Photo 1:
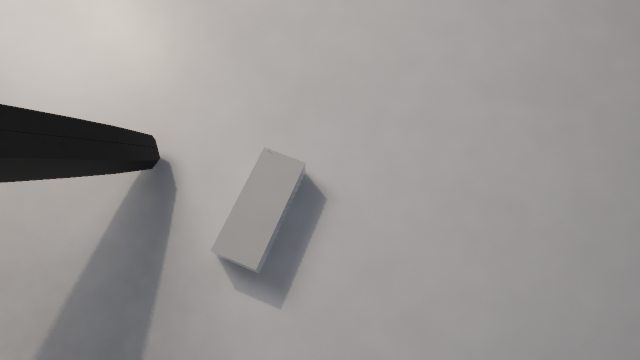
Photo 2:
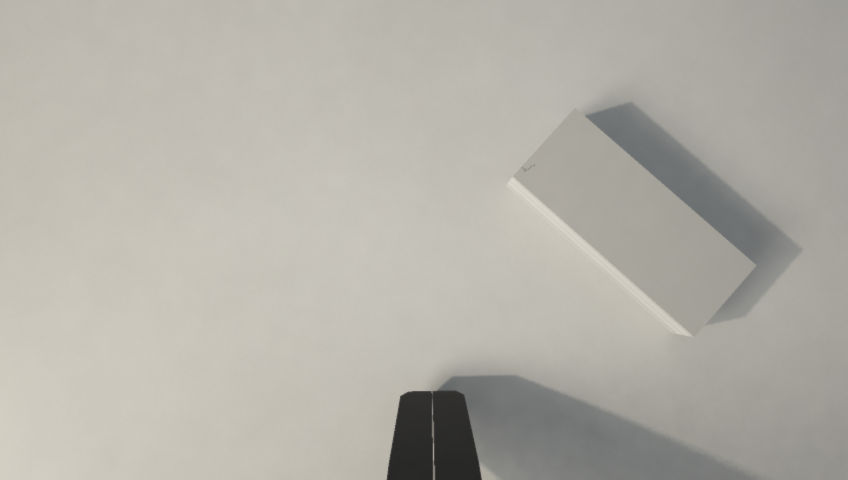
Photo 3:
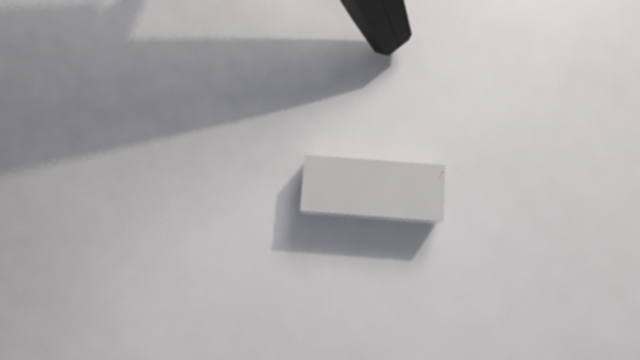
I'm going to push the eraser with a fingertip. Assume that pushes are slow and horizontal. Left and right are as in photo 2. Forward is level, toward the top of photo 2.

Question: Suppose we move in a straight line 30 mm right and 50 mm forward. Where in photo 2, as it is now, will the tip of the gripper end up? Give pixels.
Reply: (558, 186)

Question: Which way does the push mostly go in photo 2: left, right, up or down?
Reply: up

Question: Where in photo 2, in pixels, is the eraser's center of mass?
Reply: (625, 223)

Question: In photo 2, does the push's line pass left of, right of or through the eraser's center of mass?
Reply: Left of it

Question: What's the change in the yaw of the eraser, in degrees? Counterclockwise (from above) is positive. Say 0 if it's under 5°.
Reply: -22

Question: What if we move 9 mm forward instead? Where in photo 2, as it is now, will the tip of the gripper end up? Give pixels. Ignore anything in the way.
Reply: (432, 360)
